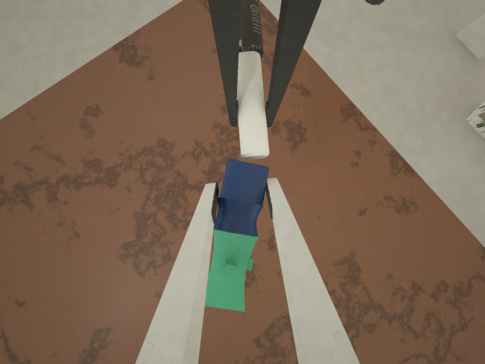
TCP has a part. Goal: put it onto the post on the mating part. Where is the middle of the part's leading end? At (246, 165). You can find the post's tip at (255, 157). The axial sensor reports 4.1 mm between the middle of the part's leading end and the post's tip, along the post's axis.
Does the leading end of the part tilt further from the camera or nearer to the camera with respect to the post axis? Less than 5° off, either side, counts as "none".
none

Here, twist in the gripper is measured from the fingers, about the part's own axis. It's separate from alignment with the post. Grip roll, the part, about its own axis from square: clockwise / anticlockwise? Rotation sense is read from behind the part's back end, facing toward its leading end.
clockwise

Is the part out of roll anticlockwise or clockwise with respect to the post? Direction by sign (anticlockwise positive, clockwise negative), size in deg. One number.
-9.4

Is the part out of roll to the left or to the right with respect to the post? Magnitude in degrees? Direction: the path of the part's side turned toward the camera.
right, 9.4°

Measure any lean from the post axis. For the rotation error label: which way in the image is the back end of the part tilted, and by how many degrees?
Left, 15.2°

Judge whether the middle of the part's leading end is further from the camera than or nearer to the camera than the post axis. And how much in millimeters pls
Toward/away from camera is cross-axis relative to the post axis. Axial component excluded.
Hard to tell from this view: somewhere between 5 mm nearer and 7 mm further. A closer look or another angle would help.

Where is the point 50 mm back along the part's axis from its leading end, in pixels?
(230, 251)

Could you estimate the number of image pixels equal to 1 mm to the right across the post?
1.7

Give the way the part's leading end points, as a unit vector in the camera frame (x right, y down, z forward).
[0.19, -0.98, 0.12]

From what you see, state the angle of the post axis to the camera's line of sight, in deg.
77.5°

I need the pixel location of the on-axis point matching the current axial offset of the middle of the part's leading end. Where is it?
(256, 164)

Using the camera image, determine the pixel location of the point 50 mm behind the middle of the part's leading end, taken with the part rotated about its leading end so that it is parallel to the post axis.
(254, 253)

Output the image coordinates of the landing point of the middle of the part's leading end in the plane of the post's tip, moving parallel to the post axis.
(246, 158)
